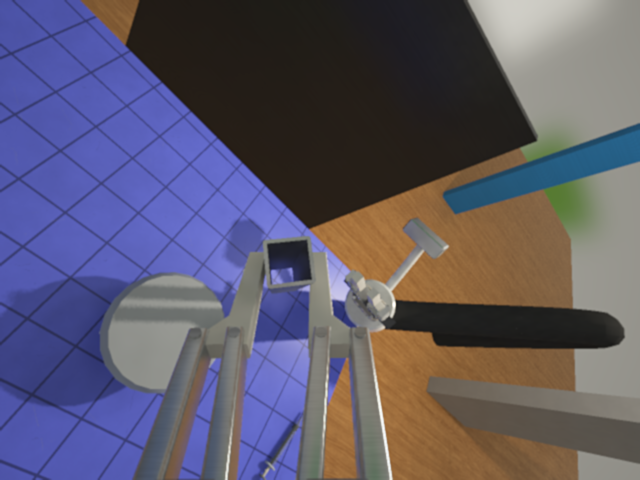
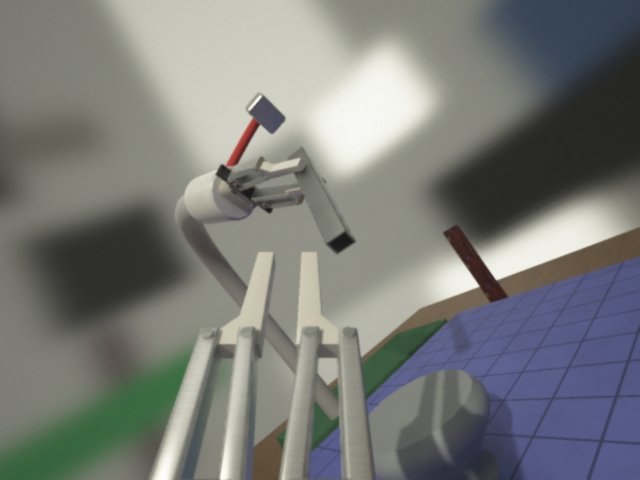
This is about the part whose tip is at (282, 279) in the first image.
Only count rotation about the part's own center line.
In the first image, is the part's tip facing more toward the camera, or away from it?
Away
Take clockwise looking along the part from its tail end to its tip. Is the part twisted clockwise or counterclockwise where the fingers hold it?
Counterclockwise
